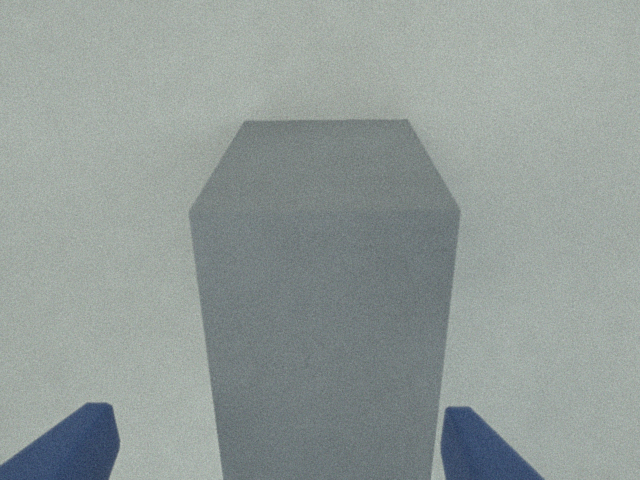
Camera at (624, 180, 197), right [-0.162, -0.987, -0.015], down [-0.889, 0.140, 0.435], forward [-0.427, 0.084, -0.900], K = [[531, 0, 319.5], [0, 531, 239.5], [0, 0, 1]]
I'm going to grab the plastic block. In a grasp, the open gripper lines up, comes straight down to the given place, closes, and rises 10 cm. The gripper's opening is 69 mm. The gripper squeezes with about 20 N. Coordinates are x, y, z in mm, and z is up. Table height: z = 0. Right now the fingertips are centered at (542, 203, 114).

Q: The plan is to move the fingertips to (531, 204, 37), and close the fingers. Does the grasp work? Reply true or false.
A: false

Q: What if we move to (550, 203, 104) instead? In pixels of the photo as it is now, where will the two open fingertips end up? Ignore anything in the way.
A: (119, 366) and (432, 369)

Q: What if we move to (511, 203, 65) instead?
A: (202, 384) and (419, 387)

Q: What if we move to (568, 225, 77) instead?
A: (53, 255) and (322, 257)

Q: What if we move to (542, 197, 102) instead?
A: (161, 384) and (461, 387)

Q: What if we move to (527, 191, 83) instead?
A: (215, 378) and (468, 381)

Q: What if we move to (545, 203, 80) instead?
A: (158, 322) and (417, 324)
